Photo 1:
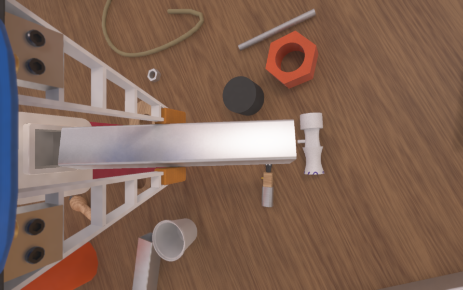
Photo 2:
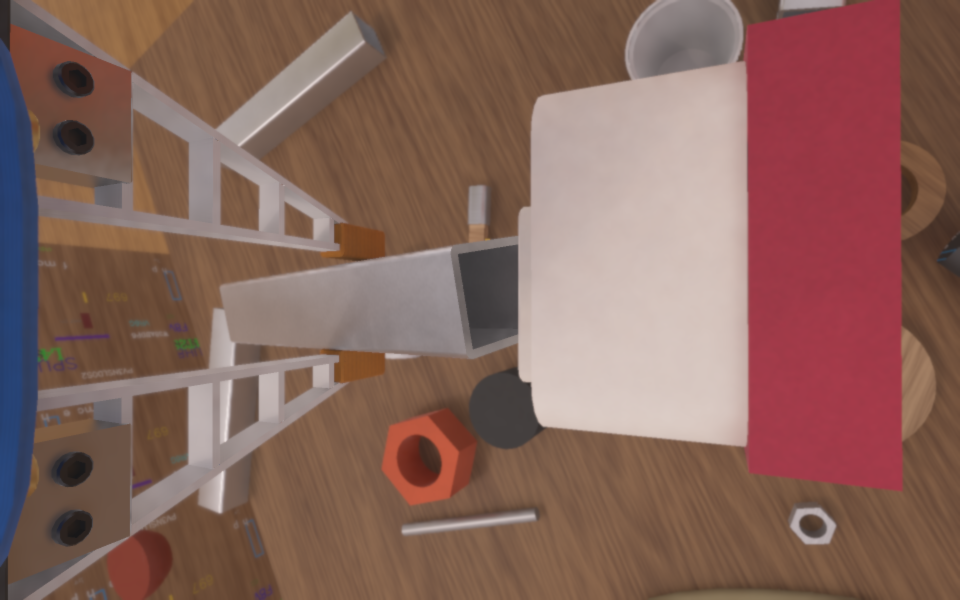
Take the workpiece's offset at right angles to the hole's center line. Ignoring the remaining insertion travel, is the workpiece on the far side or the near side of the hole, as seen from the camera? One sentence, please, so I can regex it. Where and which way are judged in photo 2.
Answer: It is on the far side.
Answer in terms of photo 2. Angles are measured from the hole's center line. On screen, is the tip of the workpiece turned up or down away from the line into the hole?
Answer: up
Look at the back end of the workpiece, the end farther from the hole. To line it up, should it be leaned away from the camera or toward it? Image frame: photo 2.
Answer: Toward it
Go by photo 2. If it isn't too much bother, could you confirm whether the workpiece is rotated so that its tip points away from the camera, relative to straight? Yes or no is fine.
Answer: No
